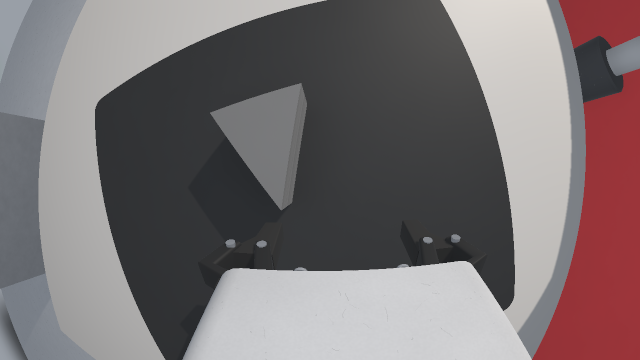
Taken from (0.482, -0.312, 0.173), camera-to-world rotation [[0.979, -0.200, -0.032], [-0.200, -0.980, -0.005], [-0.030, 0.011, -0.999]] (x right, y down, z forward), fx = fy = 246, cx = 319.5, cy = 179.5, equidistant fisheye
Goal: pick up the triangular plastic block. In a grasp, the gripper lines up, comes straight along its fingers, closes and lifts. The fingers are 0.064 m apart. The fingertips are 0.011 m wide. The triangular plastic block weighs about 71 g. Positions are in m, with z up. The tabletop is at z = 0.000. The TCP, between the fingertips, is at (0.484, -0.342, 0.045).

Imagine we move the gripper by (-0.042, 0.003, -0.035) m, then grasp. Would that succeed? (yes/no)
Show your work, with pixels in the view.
Open fingertips: (234, 226) and (325, 227)
Their height above the table: 0.010 m
Way in: clear.
Between the pads: nothing. They close 0.012 m to the side of it.
Answer: no
